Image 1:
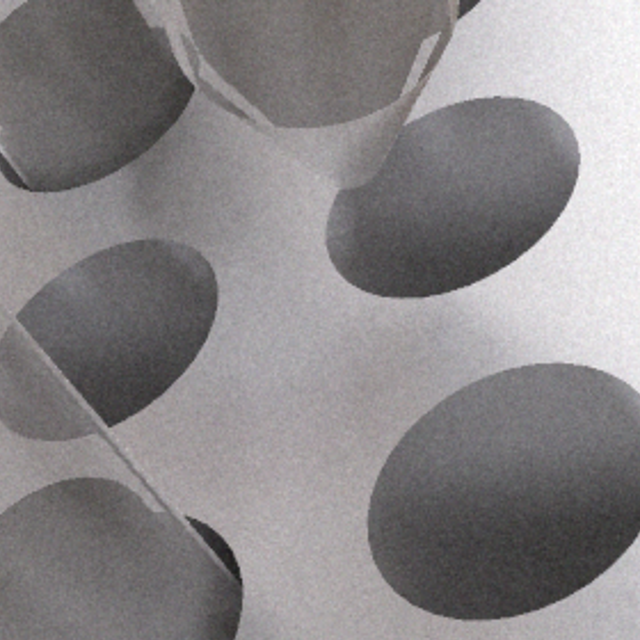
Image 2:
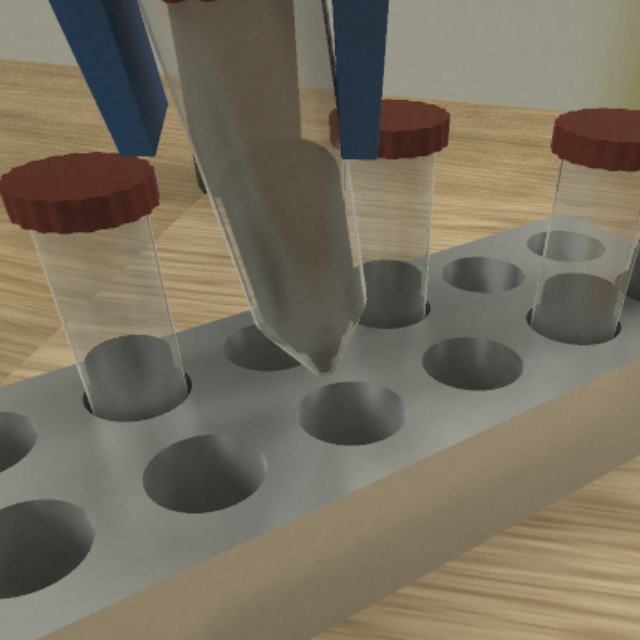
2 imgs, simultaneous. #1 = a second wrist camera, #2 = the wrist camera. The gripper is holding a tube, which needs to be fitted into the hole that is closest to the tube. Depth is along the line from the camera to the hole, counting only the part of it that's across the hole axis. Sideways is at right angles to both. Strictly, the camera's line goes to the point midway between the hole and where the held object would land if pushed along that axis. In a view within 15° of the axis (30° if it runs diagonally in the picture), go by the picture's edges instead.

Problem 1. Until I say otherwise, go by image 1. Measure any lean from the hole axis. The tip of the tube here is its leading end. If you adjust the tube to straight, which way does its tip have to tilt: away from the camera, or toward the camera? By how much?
Toward the camera, 20 degrees
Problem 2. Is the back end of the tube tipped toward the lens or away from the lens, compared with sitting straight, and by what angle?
Toward the lens, 20°
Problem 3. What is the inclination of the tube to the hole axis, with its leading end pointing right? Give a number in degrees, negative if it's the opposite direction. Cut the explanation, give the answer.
-10
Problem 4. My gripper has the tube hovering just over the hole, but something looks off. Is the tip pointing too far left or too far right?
Too far left.
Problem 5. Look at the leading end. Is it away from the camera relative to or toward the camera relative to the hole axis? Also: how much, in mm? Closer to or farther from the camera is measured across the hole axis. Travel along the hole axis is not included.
toward, 1 mm
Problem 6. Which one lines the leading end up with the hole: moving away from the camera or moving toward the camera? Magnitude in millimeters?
away, 1 mm
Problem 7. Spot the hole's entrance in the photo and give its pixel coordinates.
(450, 194)
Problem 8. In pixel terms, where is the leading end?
(348, 161)
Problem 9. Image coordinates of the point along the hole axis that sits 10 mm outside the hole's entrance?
(404, 104)
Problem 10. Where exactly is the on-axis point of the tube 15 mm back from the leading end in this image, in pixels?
(320, 37)
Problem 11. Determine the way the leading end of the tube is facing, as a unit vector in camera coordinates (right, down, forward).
[0.06, 0.33, 0.94]
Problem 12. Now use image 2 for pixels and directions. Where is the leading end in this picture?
(324, 366)
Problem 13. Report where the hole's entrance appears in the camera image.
(352, 411)
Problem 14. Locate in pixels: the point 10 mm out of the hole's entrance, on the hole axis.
(351, 369)
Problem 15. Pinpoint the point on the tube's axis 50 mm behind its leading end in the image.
(267, 134)
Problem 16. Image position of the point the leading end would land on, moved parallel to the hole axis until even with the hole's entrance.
(326, 403)
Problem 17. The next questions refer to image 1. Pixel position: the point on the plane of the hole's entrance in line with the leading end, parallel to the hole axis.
(392, 239)
